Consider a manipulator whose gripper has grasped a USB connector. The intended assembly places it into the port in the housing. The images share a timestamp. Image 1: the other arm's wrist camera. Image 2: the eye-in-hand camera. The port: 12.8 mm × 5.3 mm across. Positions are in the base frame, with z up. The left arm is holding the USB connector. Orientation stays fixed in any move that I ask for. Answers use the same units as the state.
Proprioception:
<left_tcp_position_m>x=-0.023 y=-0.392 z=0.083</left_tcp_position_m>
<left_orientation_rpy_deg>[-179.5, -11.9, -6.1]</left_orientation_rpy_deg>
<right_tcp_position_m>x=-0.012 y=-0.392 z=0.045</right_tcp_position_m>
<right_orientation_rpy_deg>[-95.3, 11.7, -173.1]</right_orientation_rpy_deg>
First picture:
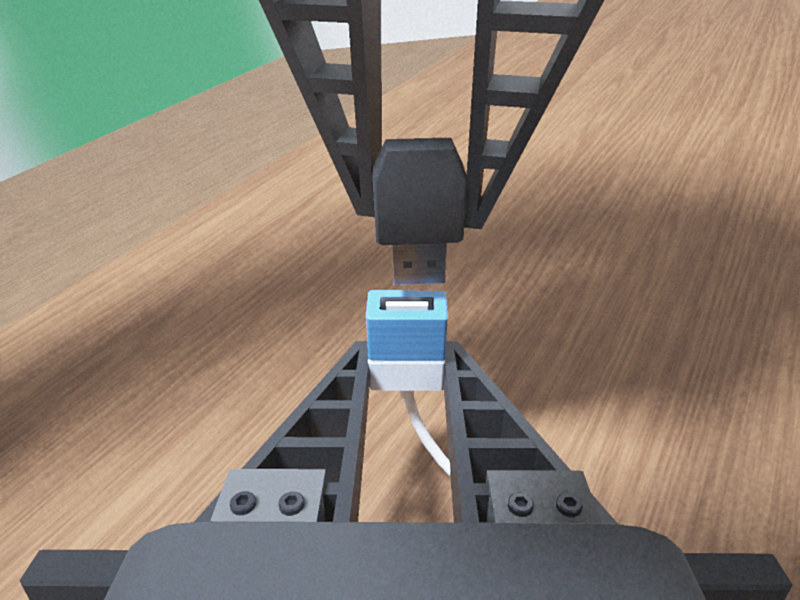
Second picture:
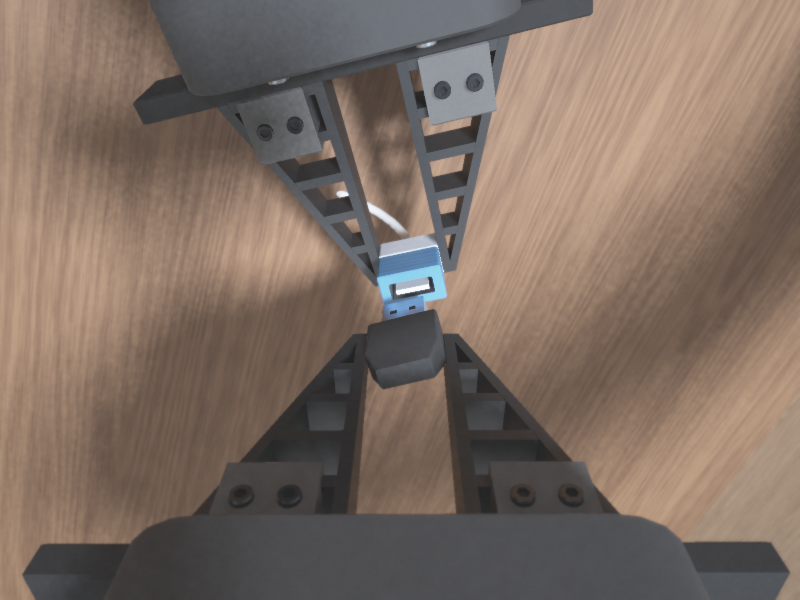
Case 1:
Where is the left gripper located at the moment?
x=-0.023 y=-0.392 z=0.083

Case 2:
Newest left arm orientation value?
[-179.5, -11.9, -6.1]
